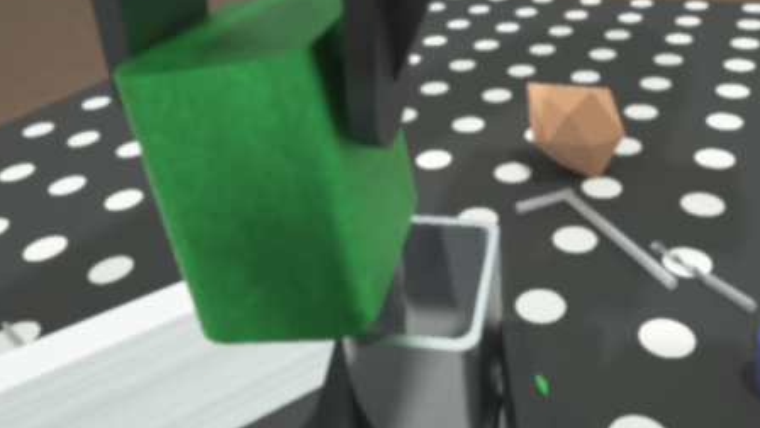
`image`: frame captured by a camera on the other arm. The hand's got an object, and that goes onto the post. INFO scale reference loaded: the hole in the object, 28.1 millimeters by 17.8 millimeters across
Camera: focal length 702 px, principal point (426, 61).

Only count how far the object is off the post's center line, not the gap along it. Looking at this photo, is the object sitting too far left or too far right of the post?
It's sitting too far left.
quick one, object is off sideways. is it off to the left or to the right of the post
to the left
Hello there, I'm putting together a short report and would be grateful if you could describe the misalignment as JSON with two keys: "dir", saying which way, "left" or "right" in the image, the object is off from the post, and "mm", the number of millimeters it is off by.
{"dir": "left", "mm": 13.9}
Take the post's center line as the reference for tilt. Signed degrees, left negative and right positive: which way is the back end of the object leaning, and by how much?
-6°
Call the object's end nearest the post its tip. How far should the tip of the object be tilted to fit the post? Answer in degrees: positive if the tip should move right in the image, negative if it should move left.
-6°
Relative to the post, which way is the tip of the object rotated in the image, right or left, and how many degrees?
Right, 6 degrees
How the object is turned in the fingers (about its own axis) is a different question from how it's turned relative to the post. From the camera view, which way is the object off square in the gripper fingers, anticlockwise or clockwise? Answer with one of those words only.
anticlockwise
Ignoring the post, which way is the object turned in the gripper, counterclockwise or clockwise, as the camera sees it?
It's turned counterclockwise in the gripper.
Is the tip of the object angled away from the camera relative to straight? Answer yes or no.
no
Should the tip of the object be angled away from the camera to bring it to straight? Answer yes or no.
yes
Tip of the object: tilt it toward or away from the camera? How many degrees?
Away, 3°
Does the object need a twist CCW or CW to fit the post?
It needs a 2° twist CW.
